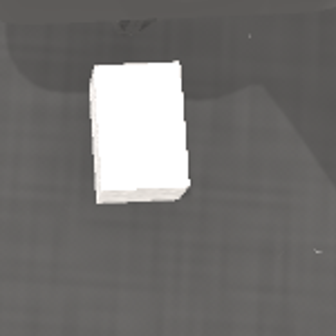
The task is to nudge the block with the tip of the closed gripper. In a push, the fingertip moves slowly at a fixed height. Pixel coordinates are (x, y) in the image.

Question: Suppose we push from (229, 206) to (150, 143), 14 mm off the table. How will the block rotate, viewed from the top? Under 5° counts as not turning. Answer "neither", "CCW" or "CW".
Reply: CW
